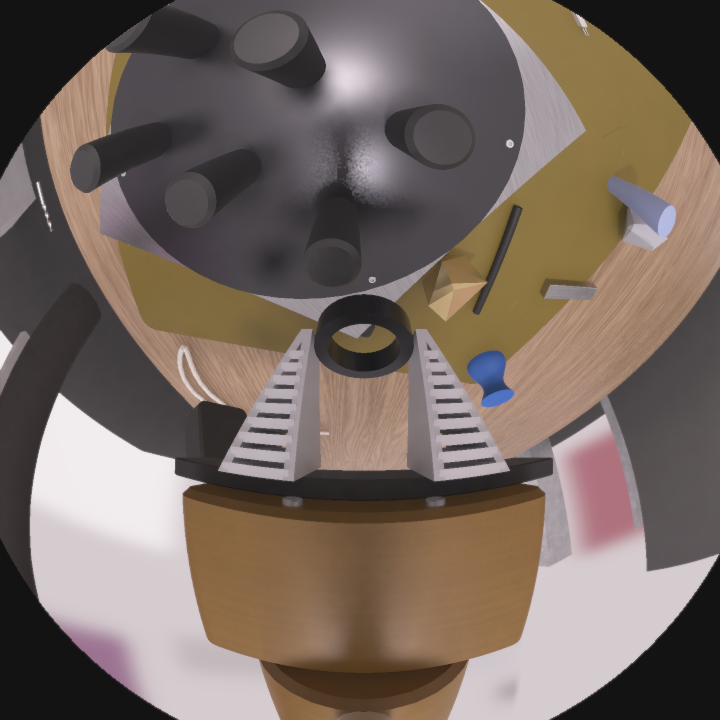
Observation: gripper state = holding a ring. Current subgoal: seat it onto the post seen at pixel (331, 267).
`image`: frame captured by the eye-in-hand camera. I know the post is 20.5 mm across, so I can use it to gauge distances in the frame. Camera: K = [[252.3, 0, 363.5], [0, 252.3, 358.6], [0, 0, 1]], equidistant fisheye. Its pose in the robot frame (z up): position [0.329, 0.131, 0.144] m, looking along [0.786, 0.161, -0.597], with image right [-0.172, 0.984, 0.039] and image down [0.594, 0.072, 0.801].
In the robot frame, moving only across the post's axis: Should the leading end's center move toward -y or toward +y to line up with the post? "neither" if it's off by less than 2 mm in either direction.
-y

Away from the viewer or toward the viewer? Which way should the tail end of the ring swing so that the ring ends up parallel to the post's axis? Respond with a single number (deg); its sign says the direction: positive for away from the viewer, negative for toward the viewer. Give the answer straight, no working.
2

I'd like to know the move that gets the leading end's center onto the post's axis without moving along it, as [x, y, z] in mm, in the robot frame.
[-16.3, -13.5, 0.0]

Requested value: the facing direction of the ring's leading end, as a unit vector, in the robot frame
[0.02, 0.05, -1.00]

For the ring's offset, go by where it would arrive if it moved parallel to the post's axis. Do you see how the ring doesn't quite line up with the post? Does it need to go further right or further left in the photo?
It needs to go further left.

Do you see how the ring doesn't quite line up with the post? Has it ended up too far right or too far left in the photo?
It's ended up too far right.

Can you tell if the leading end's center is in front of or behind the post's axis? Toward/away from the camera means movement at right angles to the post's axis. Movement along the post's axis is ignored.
behind

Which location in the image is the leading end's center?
[363, 331]

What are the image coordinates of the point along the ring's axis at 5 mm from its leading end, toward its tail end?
[363, 341]

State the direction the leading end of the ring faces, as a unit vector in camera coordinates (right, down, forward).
[0.00, -0.78, 0.62]

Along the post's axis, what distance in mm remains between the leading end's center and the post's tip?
13 mm

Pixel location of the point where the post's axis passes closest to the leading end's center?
[328, 290]

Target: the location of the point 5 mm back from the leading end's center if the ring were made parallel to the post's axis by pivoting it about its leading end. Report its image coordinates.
[364, 341]

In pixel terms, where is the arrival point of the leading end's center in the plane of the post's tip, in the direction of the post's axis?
[362, 306]
